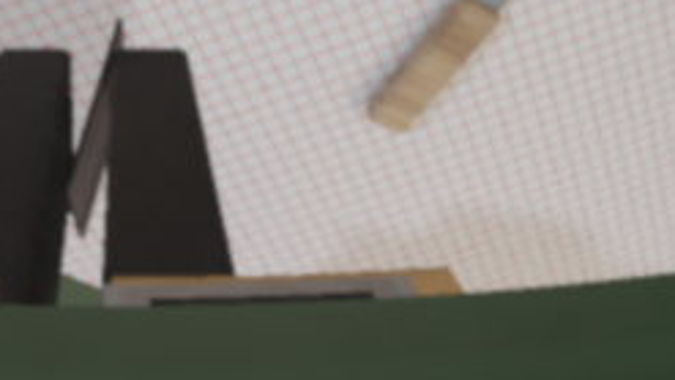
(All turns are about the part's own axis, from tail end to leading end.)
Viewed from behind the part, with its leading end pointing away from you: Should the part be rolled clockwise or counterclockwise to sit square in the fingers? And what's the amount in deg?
16° counterclockwise
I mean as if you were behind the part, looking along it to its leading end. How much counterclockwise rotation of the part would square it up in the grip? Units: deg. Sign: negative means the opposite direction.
16
